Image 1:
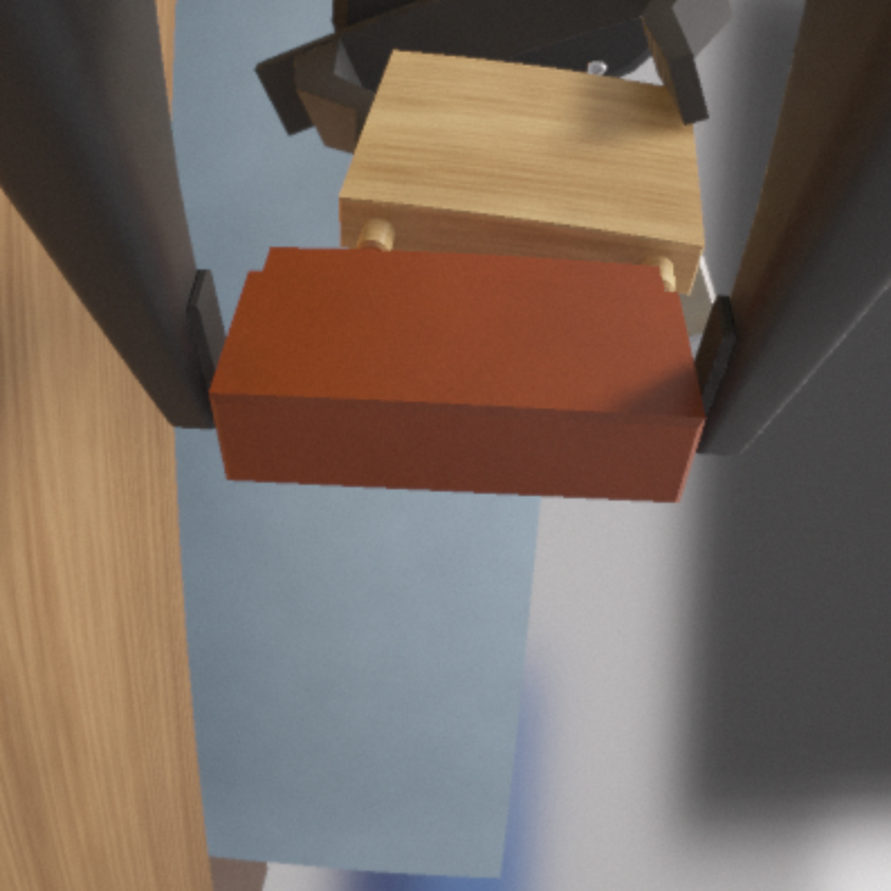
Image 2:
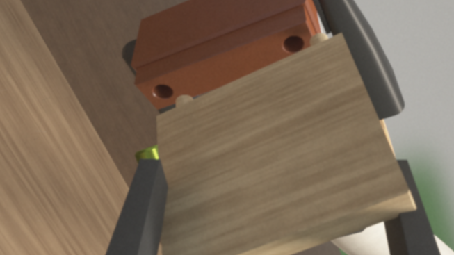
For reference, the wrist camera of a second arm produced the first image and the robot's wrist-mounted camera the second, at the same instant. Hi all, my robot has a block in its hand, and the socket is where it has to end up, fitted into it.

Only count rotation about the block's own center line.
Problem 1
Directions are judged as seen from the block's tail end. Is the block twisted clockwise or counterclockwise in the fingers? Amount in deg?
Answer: counterclockwise, 23 degrees
